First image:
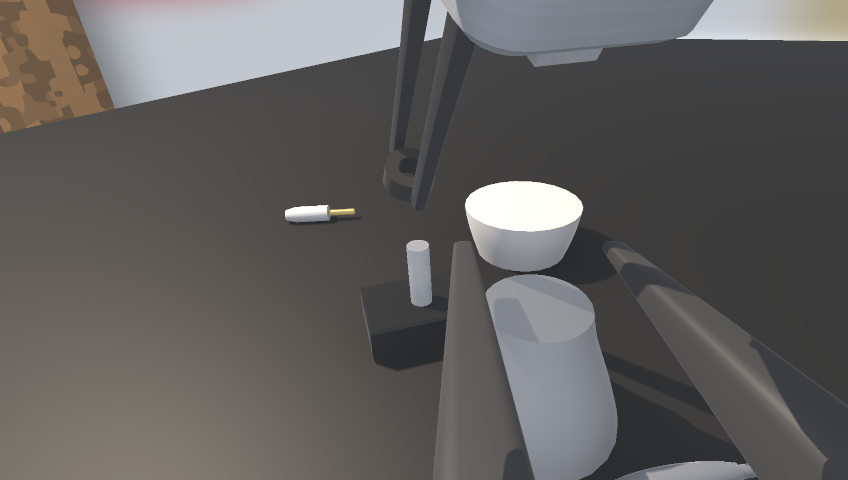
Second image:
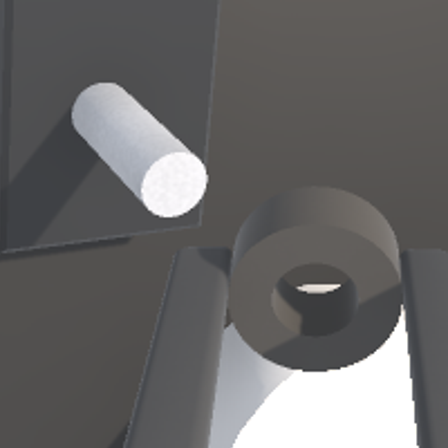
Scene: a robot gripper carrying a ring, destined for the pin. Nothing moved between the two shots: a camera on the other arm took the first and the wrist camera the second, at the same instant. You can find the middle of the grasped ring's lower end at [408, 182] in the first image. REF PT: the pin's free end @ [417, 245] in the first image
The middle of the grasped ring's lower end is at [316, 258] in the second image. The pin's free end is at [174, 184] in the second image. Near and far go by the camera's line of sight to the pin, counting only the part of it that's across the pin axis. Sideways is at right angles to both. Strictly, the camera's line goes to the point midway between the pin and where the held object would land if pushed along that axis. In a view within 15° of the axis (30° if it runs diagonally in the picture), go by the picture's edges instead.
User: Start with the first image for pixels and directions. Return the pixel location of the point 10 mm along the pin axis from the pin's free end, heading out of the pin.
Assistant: [416, 224]
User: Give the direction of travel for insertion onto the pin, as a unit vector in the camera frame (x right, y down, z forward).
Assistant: [0.06, 0.87, 0.49]
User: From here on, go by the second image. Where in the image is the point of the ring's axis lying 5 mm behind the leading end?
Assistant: [315, 280]
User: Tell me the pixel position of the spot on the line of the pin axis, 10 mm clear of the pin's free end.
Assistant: [205, 216]
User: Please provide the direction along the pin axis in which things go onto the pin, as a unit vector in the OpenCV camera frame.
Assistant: [-0.50, -0.35, 0.79]
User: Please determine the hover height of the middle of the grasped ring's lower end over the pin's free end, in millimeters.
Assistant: 25.1
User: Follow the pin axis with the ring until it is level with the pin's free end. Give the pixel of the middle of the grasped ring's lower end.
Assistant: [226, 176]
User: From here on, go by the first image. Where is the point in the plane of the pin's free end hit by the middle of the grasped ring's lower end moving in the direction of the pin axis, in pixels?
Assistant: [412, 237]
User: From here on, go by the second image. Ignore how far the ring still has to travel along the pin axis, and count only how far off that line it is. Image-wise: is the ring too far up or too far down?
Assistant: Too far up
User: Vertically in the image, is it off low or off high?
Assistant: High
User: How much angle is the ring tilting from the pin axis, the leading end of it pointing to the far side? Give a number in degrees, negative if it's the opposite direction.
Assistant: 18
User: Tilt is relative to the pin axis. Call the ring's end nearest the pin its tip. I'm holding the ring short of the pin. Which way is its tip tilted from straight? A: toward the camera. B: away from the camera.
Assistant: B
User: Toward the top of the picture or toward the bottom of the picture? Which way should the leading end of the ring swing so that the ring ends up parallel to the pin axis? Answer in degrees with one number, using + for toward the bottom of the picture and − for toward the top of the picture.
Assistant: 24
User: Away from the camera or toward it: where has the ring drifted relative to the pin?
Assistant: Away from it
